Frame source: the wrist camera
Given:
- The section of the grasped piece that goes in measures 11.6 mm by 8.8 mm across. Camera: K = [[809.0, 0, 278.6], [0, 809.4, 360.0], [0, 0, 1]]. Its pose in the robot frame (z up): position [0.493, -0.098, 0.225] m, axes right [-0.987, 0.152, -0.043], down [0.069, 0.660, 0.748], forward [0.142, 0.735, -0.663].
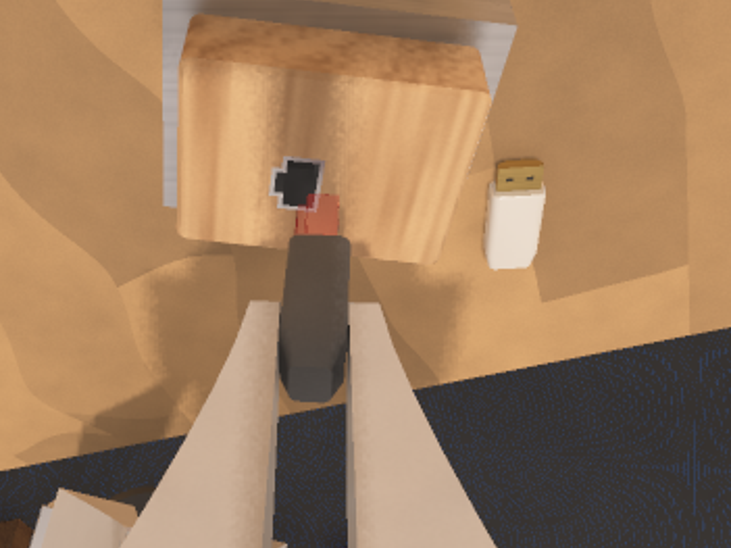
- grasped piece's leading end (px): (323, 214)
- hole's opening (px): (300, 184)
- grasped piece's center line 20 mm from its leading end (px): (318, 281)
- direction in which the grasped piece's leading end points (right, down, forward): [0.09, -0.78, 0.62]
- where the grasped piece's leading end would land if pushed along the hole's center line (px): (323, 182)
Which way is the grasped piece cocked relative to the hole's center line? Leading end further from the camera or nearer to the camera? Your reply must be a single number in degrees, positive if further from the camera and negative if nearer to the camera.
-3
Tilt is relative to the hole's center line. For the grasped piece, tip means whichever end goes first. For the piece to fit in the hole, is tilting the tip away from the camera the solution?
Yes
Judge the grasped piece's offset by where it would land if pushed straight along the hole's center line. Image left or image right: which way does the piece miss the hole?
Image right
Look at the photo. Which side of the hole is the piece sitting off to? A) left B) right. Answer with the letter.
B
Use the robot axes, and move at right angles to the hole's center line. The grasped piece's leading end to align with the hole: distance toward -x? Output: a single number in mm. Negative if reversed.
-5.2
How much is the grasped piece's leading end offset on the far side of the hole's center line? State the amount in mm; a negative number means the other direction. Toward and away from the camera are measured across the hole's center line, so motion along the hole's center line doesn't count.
-0.7
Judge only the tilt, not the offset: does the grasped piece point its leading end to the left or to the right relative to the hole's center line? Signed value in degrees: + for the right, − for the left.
2
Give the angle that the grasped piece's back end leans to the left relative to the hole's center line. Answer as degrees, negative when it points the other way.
2
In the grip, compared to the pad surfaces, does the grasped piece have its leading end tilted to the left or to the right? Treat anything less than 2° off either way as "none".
right
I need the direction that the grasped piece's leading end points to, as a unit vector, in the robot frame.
[-0.05, -0.04, -1.00]
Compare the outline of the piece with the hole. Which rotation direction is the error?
Counterclockwise
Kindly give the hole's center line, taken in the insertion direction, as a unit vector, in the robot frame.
[0.00, 0.00, -1.00]
